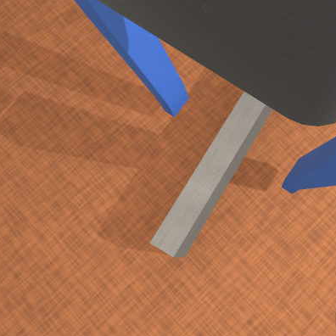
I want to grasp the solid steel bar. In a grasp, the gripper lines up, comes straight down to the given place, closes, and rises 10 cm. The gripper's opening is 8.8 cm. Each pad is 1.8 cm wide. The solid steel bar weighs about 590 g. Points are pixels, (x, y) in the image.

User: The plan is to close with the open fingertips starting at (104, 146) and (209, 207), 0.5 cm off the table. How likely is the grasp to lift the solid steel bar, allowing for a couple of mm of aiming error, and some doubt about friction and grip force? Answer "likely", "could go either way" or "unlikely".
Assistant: could go either way
